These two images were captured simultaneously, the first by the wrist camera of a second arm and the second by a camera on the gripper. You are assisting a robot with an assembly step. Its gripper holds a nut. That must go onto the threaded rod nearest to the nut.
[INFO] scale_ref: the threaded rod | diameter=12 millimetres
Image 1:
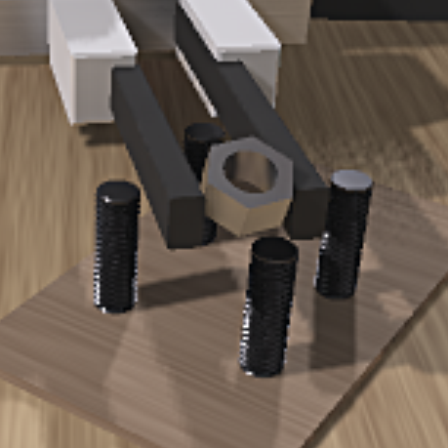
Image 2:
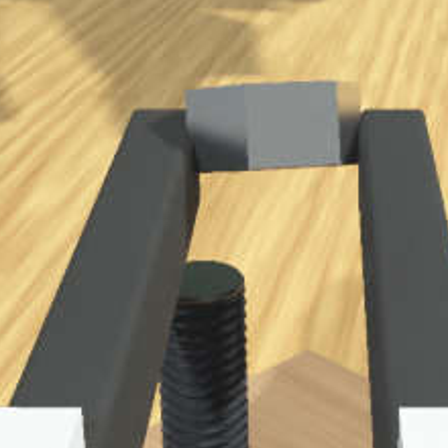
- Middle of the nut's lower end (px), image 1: [240, 200]
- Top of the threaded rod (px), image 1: [275, 248]
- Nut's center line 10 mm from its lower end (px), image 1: [250, 172]
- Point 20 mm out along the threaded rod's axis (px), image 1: [284, 175]
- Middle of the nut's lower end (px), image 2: [277, 168]
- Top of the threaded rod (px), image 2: [199, 278]
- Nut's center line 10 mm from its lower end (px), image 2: [273, 88]
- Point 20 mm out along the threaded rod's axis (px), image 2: [193, 131]
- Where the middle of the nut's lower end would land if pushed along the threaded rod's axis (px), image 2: [279, 274]
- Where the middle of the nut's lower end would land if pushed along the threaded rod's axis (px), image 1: [235, 253]

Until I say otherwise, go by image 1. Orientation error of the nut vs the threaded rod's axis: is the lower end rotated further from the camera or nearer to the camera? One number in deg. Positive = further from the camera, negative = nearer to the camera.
+19

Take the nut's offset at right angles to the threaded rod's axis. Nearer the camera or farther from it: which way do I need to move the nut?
Farther from it.

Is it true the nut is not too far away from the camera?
Yes

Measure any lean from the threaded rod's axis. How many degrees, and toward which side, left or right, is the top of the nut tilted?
9 degrees, right

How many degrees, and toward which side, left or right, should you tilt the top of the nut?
9 degrees, left

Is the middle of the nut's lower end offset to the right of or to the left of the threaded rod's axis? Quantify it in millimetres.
Left, 9 mm

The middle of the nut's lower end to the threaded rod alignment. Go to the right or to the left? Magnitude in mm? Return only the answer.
Right, 9 mm
